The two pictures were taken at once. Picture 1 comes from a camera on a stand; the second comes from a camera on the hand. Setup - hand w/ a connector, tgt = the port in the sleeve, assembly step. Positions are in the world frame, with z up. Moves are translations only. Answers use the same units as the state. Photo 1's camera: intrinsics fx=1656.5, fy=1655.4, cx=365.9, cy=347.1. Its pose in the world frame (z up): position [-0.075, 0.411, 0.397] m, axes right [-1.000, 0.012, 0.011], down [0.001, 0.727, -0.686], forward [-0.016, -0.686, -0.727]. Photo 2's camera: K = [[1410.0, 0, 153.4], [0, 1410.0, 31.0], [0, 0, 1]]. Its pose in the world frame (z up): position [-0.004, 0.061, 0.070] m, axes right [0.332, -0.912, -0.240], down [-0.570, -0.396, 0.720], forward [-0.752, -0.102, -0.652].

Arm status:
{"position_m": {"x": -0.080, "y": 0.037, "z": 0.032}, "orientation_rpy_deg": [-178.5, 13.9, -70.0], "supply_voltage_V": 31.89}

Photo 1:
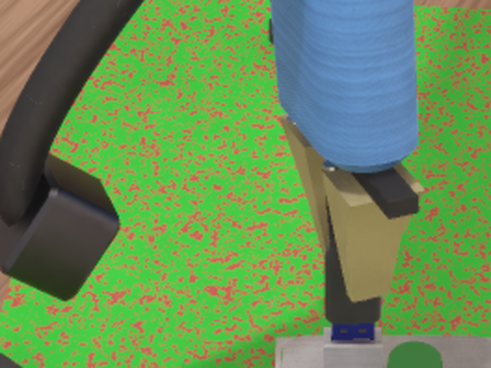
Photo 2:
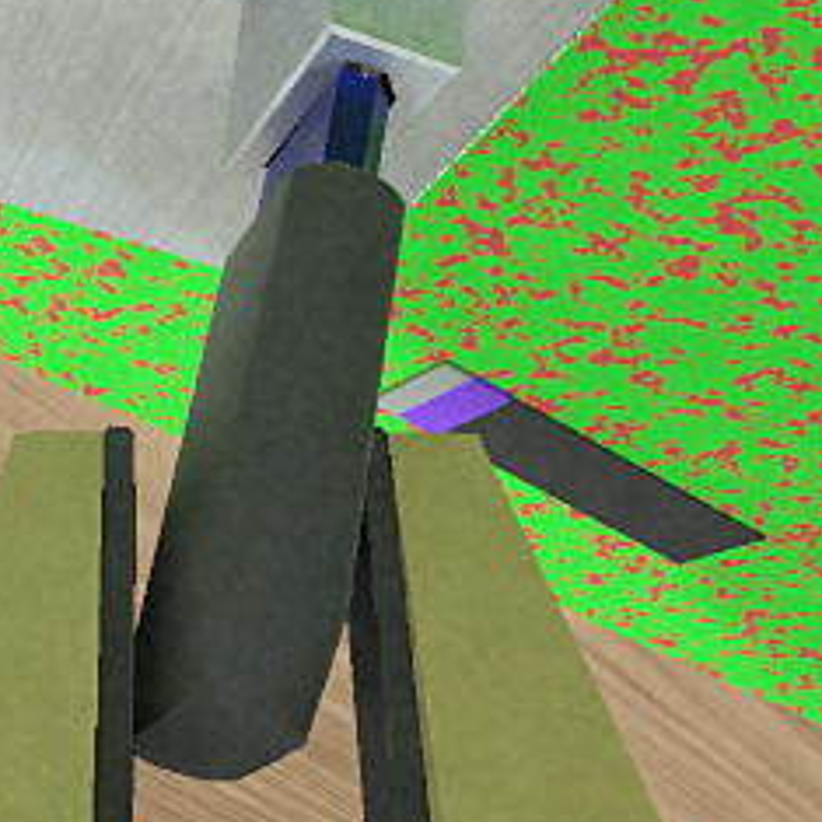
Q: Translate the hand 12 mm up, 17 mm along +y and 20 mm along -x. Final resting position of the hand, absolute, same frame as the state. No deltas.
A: {"x": -0.100, "y": 0.054, "z": 0.044}
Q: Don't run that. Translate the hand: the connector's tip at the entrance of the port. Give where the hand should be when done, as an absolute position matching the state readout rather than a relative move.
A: {"x": -0.080, "y": 0.037, "z": 0.032}
